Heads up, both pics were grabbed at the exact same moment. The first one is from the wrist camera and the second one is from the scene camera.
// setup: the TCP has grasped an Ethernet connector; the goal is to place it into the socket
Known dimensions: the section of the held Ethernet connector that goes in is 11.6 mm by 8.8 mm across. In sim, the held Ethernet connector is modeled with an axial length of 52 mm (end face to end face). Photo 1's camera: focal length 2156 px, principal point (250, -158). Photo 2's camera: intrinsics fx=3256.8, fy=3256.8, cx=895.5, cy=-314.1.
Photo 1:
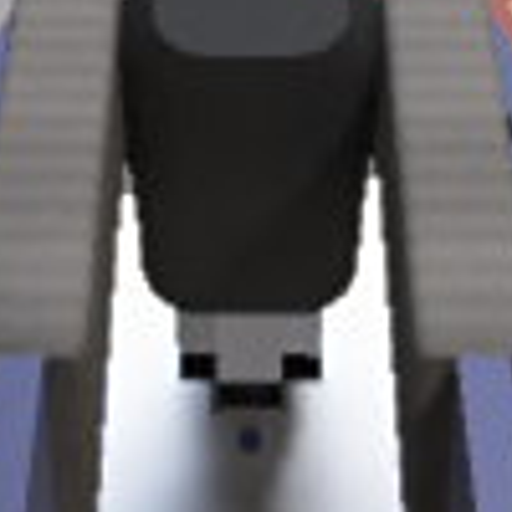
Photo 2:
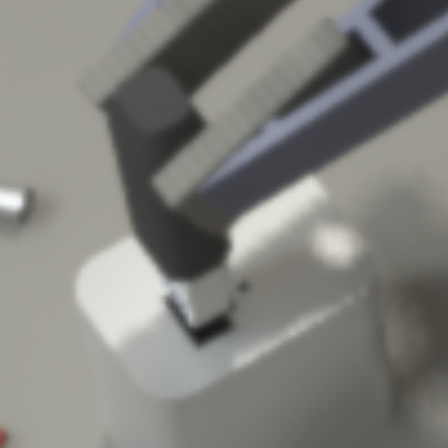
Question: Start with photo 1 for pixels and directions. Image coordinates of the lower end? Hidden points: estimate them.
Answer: (249, 316)

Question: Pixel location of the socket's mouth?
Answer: (249, 340)

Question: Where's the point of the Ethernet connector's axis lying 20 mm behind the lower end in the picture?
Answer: (249, 211)

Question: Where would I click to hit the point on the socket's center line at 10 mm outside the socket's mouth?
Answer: (249, 294)

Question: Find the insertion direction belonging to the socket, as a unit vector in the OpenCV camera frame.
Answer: [0.00, 0.55, 0.83]

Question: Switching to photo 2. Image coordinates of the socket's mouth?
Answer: (198, 313)

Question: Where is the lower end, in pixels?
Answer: (194, 293)

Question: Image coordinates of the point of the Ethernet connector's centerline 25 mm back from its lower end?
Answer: (175, 203)

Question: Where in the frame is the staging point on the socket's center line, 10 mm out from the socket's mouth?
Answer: (191, 278)

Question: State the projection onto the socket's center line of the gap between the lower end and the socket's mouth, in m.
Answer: 0.0056

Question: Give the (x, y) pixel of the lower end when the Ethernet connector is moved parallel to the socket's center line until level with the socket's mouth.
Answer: (198, 313)

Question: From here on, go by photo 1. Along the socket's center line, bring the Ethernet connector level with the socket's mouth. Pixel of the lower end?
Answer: (249, 341)

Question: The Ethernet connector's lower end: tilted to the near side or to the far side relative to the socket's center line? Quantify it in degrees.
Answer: 0.5 degrees to the near side

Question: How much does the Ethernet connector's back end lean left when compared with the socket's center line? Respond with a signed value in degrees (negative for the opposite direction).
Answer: -0.2

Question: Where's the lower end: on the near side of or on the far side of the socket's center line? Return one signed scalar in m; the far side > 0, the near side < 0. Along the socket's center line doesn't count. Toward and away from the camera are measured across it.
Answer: -0.0001
